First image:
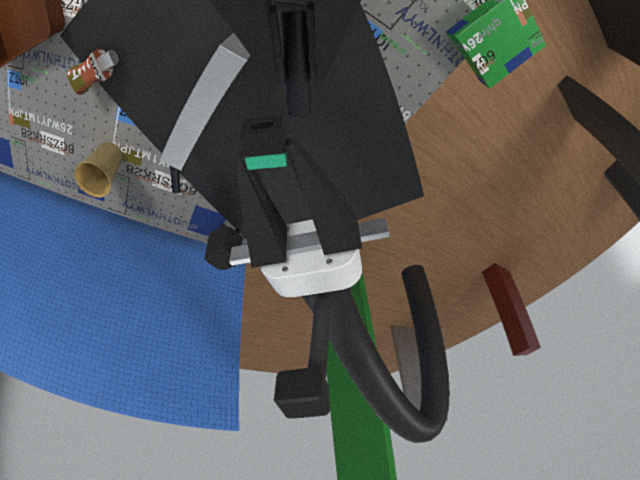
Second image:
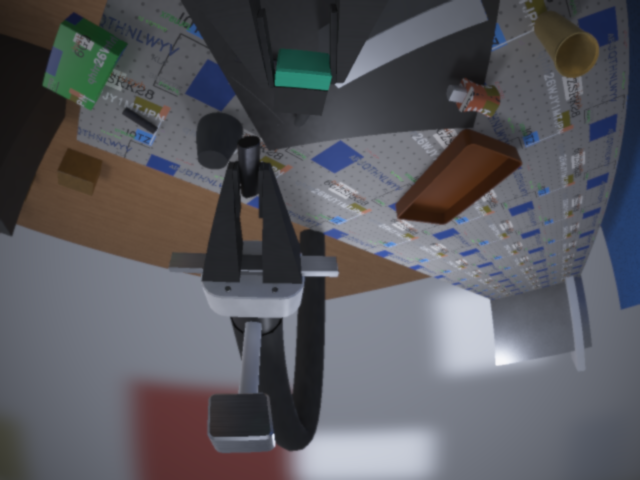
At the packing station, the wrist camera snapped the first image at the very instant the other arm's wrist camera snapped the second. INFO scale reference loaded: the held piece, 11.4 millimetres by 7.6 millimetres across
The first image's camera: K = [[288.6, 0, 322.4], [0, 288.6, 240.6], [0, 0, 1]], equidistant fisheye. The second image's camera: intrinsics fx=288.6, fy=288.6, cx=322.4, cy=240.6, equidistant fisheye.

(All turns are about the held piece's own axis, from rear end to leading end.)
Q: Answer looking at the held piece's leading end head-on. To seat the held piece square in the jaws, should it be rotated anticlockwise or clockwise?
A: clockwise
